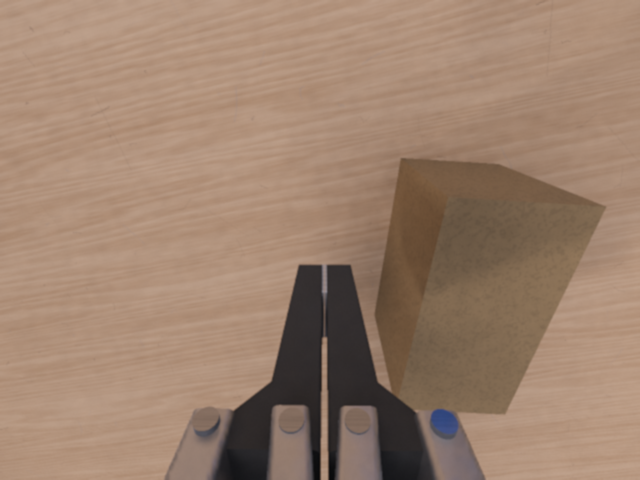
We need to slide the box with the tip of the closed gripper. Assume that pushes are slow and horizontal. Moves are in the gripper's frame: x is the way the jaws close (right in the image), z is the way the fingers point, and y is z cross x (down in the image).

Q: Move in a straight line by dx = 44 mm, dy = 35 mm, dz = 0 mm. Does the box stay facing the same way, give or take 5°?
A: No

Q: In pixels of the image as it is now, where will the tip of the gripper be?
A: [430, 356]

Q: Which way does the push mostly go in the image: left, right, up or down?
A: right

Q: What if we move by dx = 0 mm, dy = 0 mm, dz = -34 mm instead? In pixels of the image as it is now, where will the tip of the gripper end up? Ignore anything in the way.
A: [324, 356]

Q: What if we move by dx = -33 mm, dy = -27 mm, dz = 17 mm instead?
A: [239, 201]

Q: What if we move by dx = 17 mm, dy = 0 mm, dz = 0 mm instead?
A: [369, 286]

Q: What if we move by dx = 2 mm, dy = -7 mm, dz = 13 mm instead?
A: [329, 251]

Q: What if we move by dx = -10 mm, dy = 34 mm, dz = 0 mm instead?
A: [301, 354]
